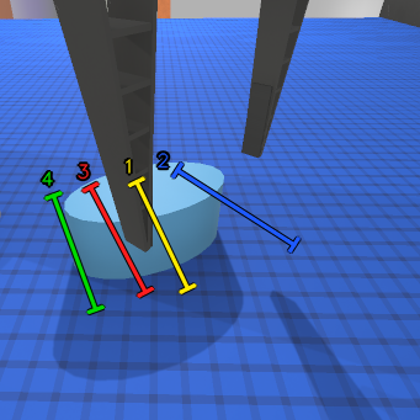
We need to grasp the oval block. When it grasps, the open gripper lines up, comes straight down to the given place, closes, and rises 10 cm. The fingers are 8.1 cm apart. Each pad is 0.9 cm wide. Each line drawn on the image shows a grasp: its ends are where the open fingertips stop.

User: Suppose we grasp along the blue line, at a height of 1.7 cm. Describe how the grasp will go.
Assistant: A finger catches its edge, and pushes it aside.
